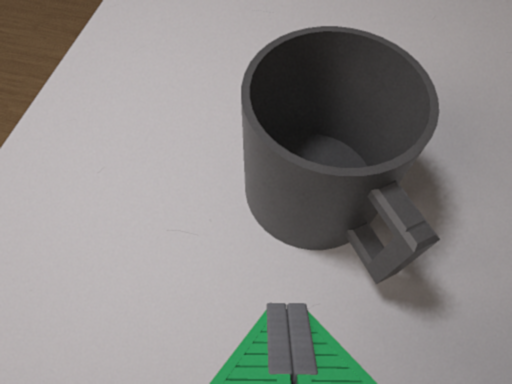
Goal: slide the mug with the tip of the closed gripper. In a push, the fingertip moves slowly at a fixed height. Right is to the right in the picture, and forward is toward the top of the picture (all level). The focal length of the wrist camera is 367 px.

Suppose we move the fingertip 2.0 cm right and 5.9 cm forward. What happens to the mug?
It slides along with almost no turn.

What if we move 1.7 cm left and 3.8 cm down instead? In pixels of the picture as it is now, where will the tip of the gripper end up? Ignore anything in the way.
(237, 336)
